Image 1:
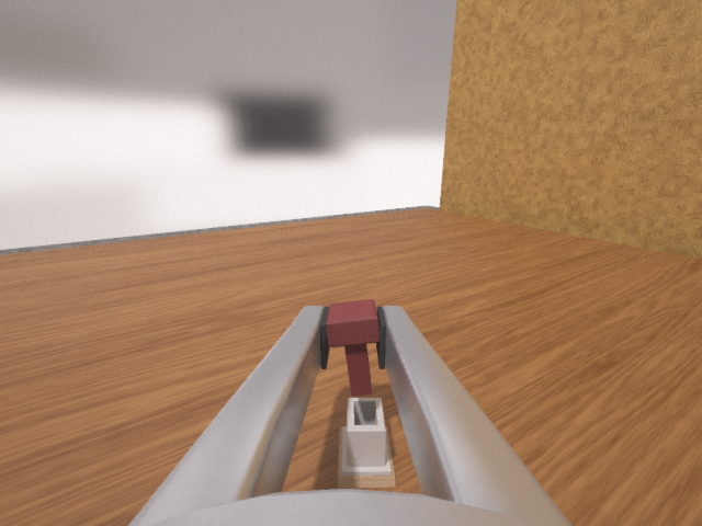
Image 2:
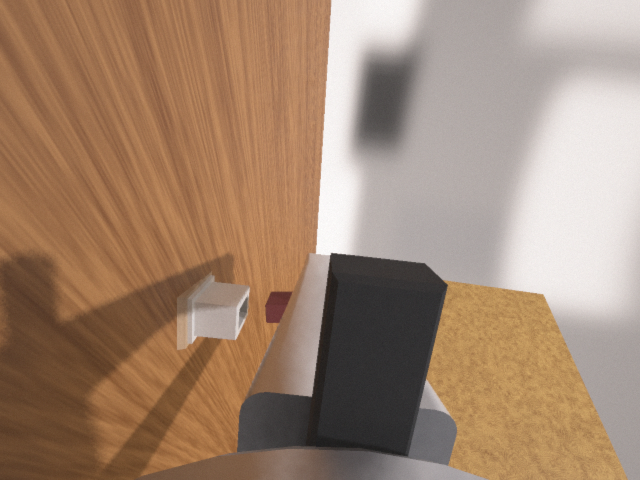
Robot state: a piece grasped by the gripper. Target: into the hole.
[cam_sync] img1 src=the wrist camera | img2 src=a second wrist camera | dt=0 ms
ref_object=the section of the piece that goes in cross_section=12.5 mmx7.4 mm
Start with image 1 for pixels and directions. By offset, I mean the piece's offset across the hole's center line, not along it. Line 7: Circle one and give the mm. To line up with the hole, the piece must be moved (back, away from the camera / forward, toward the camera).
Forward, toward the camera, 3.3 mm

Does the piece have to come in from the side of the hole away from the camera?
Yes

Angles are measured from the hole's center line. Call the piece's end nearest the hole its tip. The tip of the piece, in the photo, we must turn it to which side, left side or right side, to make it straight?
left
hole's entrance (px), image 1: [365, 412]
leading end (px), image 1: [361, 385]
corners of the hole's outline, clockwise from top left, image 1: [353, 400], [375, 400], [378, 425], [354, 425]
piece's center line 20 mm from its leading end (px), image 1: [355, 337]
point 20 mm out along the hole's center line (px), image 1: [365, 364]
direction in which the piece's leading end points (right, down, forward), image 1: [0.12, 0.96, 0.24]
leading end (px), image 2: [268, 306]
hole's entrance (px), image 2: [243, 311]
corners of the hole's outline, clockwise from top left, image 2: [248, 293], [246, 312], [238, 330], [239, 309]
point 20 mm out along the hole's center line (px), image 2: [294, 316]
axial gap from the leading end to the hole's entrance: 9.1 mm
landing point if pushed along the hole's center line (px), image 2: [245, 304]
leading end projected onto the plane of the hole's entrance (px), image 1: [361, 406]

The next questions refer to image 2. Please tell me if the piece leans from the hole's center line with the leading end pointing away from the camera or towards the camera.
away

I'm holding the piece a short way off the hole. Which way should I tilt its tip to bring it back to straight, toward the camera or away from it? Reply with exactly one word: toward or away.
toward
